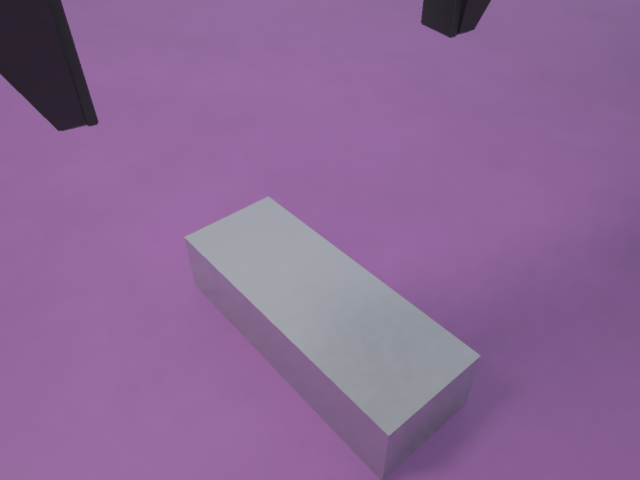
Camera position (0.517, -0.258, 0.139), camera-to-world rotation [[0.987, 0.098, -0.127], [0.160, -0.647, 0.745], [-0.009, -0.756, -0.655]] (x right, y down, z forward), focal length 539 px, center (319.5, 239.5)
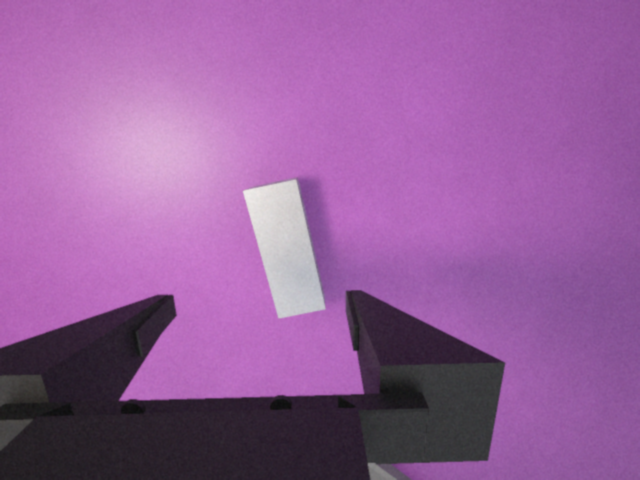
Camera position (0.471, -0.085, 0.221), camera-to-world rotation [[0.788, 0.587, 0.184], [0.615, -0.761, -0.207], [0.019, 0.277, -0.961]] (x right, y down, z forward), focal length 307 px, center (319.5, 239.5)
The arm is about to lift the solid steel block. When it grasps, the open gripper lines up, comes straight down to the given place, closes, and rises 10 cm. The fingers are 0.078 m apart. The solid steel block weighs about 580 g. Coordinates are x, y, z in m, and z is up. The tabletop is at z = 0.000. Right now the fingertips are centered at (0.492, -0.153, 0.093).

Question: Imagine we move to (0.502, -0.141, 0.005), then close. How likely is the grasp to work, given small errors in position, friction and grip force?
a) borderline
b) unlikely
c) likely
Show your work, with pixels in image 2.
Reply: Open fingertips: (247, 242) and (354, 240)
Their height above the table: 0.005 m
Way in: clear.
The fingers overlap it by 0.018 m from their tips.
Width at the pads: 0.035 m
Once gripped, the pads press on it about 5° from head-on.
Weight: about 580 g
Center of mass: (288, 248), 0.003 m horizontally from the middle of where it's gripped
The pads can hold that.
Answer: c
